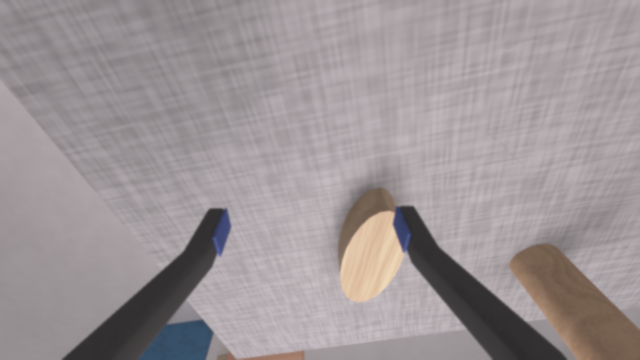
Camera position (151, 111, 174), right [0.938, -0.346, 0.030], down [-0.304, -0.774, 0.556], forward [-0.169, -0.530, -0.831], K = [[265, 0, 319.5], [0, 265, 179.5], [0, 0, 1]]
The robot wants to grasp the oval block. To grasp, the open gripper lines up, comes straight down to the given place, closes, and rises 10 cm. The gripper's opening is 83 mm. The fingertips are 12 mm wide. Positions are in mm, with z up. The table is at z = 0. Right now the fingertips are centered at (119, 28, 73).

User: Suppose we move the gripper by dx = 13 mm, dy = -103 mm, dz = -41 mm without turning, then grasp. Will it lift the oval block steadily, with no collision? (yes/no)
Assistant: no

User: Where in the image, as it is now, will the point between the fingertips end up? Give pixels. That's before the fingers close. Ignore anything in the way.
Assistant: (371, 265)

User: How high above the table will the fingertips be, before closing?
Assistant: 32 mm

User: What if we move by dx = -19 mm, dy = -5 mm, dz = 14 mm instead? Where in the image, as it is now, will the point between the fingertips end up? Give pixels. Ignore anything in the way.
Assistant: (280, 253)

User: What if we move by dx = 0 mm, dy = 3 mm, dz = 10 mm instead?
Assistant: (310, 226)
